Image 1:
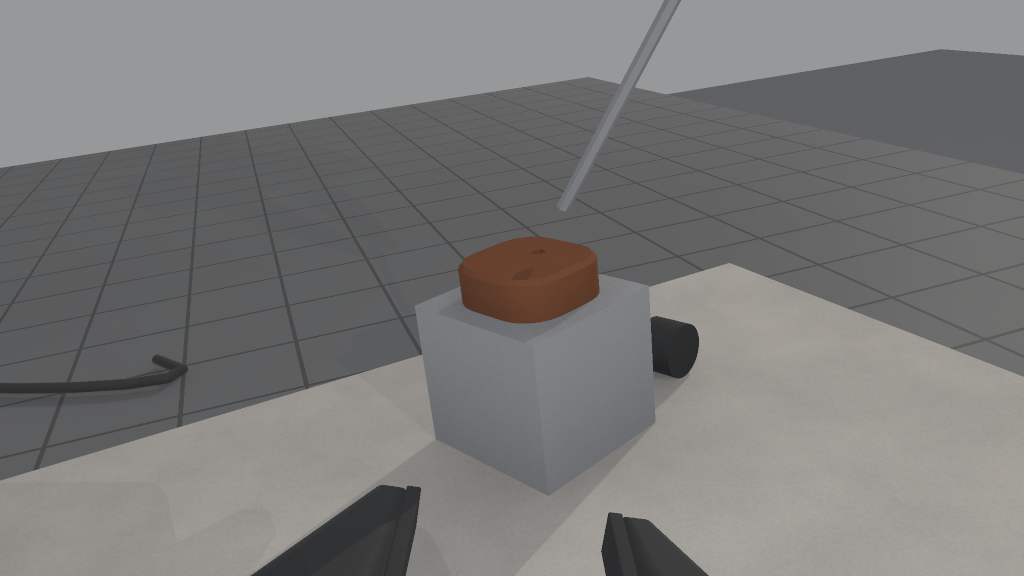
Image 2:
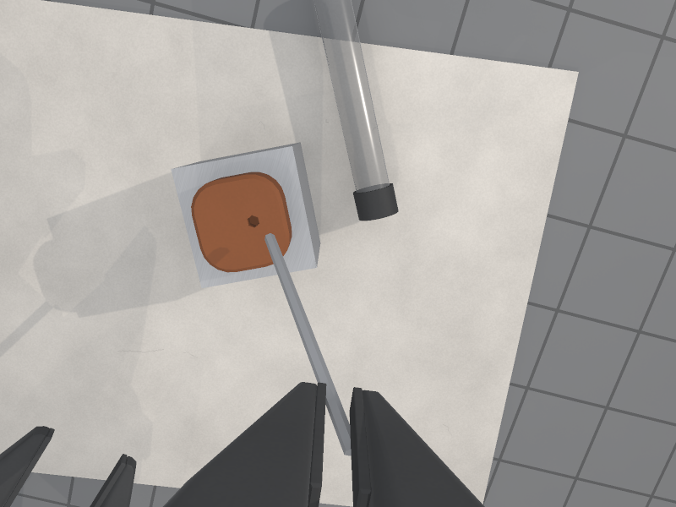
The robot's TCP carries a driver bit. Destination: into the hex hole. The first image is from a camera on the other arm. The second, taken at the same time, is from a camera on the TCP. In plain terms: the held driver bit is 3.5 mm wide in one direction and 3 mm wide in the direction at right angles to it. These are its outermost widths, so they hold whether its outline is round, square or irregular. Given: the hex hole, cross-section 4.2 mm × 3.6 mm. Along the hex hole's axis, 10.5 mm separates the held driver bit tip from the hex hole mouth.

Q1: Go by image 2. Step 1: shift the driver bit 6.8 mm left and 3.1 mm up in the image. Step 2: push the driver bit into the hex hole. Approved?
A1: No. Swing the driver bit's tail end 19° left and 25° up in the image, pivoting on its tip. Turn it 19° counterclockwise, as seen from its tail end. Then make that move, and guide it straight in.
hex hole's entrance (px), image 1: (537, 251)
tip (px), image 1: (562, 209)
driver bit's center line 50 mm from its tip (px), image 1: (656, 31)
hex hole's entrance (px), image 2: (253, 221)
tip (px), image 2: (269, 237)
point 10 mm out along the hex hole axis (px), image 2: (248, 227)
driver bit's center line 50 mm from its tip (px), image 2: (314, 353)
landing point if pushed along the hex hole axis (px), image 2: (273, 230)
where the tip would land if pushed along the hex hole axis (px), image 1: (565, 247)
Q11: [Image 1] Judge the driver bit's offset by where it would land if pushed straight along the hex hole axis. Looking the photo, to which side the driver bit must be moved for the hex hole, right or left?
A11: Left
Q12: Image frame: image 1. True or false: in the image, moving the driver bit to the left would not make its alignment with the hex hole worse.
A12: True
